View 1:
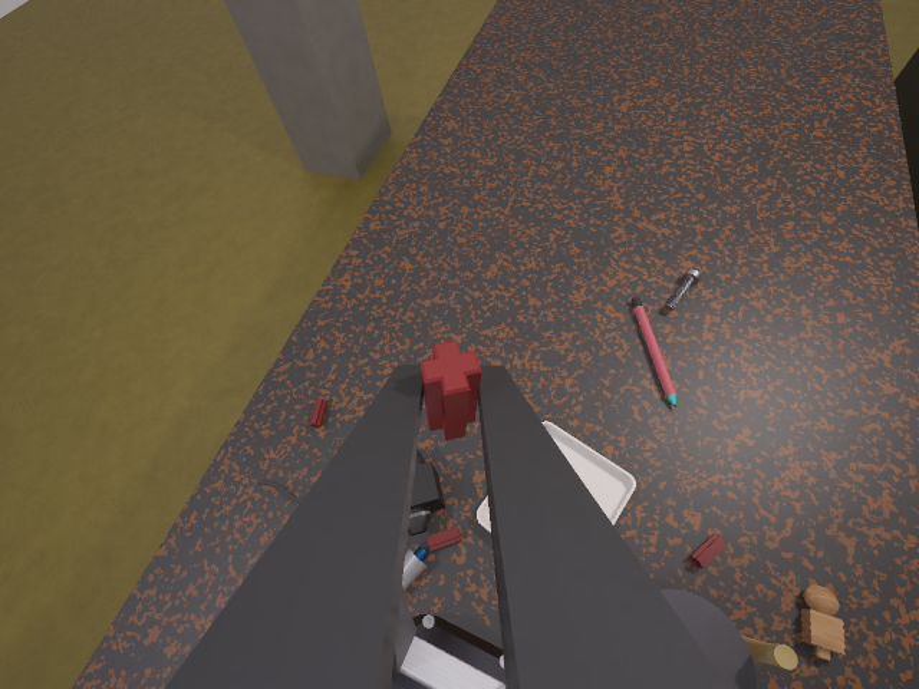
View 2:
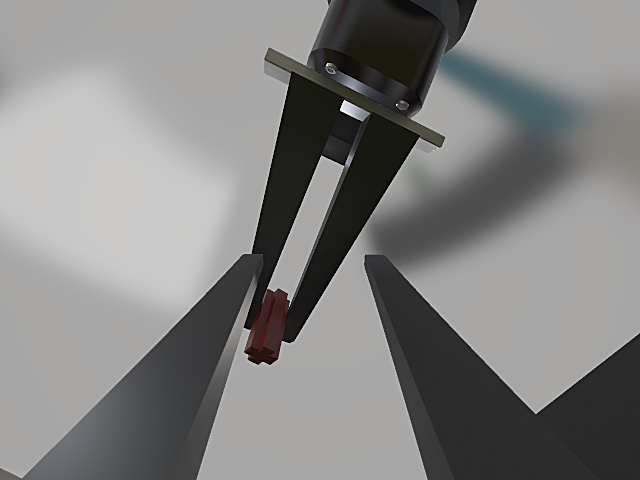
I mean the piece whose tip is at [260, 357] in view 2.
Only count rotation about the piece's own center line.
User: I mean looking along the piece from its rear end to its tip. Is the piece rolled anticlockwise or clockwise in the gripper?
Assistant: anticlockwise

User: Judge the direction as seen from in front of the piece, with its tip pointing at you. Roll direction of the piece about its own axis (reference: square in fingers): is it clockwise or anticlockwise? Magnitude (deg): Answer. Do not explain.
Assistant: clockwise, 13°
